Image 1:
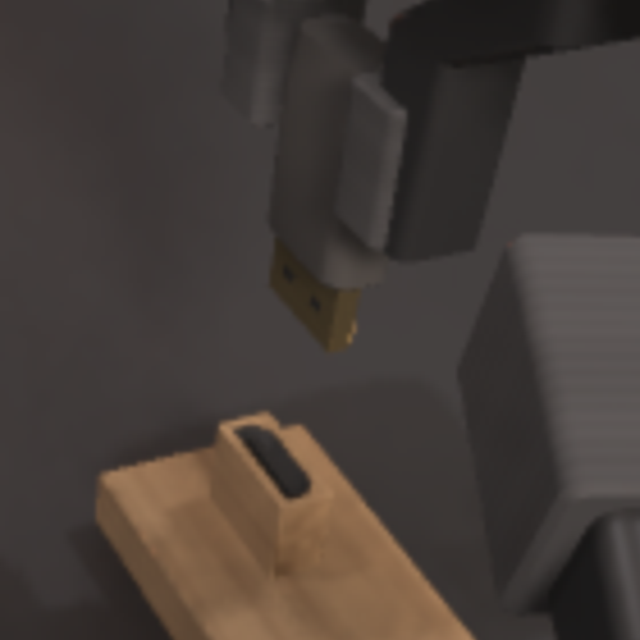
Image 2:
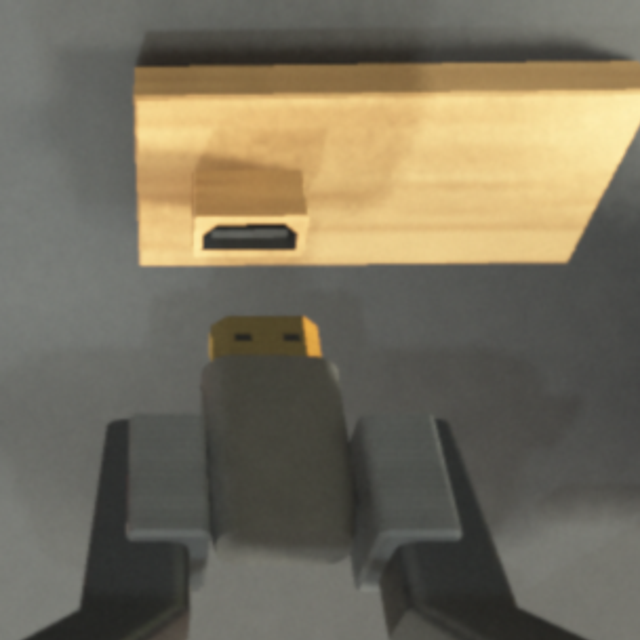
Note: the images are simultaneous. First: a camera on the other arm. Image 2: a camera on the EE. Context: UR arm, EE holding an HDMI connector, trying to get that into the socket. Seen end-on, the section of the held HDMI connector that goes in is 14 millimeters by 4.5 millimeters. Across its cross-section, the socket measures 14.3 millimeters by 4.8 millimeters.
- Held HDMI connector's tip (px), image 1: (314, 316)
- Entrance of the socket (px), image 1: (275, 459)
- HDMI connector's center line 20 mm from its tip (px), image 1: (338, 164)
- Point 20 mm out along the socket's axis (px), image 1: (297, 324)
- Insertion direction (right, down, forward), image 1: [-0.01, 0.77, 0.63]
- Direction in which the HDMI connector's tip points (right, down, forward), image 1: [-0.02, 0.78, 0.63]
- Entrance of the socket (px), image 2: (250, 237)
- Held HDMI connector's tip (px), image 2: (263, 327)
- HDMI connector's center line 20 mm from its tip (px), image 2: (274, 445)
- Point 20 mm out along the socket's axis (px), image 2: (259, 333)
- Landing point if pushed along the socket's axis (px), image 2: (253, 226)
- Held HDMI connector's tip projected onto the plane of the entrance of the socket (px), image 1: (290, 457)
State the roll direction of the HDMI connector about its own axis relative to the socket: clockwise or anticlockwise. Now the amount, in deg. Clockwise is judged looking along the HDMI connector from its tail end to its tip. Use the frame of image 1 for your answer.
1° clockwise
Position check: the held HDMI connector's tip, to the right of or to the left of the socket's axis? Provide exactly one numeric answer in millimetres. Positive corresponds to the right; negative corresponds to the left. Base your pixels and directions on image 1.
1.7
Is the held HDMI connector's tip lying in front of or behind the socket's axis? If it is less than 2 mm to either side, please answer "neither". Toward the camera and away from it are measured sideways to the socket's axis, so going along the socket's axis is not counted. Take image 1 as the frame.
neither
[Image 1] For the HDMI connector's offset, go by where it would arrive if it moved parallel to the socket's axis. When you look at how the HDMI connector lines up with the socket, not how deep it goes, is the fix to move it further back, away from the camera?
No
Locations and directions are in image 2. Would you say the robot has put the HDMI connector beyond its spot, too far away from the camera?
No
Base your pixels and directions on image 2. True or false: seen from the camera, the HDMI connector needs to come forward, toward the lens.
False
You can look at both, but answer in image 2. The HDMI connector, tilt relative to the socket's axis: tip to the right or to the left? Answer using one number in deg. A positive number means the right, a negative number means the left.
0
